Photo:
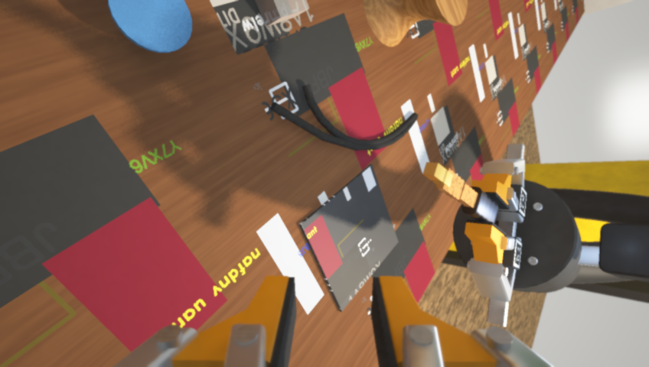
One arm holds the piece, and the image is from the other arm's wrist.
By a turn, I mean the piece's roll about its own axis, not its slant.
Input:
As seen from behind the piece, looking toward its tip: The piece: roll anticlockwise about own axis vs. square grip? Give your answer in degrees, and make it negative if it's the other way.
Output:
8
